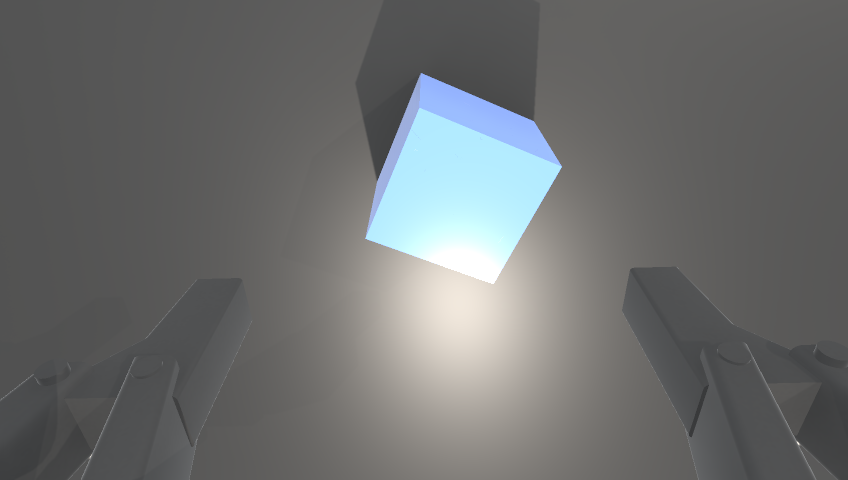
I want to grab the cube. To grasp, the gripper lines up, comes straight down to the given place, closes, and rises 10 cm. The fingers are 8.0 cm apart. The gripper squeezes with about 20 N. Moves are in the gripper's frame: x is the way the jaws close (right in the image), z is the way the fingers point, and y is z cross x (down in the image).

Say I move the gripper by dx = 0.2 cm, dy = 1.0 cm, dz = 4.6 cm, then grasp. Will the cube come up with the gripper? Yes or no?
Yes

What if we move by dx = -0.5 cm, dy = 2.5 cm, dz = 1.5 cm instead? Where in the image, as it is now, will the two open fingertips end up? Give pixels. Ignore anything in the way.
(263, 341) and (569, 334)

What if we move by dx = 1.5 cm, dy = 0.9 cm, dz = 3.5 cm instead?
(345, 250) and (633, 243)

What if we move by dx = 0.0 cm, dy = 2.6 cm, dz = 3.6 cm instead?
(301, 300) and (570, 293)

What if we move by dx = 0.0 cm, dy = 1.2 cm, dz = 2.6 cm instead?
(286, 278) and (584, 271)

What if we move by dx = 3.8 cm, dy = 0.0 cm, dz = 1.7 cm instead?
(427, 253) and (763, 244)

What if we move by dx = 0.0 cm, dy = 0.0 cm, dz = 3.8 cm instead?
(288, 219) and (579, 210)

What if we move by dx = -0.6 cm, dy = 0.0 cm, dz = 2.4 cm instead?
(251, 244) and (567, 235)
